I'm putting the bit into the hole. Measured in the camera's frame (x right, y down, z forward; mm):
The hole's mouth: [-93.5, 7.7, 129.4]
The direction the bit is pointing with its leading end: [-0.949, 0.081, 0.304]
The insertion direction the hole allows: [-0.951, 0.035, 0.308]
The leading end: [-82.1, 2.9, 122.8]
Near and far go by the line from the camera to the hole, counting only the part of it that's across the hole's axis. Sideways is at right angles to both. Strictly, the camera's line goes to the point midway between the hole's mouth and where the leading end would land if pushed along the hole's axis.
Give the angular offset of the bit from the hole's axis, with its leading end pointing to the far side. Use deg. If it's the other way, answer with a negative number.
0
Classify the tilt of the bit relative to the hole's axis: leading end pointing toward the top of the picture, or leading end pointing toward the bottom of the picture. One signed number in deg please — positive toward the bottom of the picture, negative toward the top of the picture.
+3
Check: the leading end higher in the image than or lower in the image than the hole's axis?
higher
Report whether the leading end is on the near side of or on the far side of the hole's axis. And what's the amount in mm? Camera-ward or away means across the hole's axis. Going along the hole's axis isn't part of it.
2.8 mm to the near side
